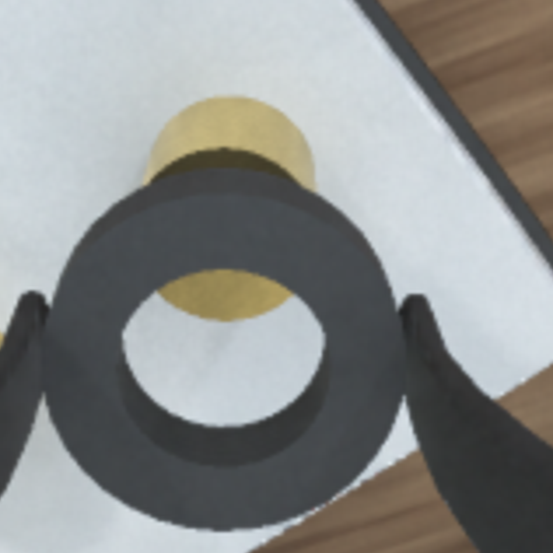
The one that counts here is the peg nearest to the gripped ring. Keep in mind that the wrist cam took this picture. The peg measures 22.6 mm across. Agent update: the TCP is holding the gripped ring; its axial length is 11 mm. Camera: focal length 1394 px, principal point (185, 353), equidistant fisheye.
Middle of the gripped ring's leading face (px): (223, 335)
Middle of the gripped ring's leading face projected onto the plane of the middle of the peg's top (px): (225, 319)
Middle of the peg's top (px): (224, 236)
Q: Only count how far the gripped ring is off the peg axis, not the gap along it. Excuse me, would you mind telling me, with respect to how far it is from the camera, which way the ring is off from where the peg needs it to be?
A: Too far from the camera
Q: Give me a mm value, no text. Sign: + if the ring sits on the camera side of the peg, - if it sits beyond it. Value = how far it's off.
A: -11.0
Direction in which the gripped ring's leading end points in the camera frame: [0.03, -0.39, 0.92]
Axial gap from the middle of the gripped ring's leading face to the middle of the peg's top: 4.2 mm
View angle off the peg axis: 22.4 degrees
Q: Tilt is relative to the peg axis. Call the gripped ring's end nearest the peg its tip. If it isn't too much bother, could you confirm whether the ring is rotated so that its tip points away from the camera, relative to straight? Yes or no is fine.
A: Yes
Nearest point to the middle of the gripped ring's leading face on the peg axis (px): (222, 250)
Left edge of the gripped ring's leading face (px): (51, 319)
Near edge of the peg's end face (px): (233, 148)
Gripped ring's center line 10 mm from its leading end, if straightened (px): (219, 373)
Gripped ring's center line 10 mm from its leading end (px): (223, 367)
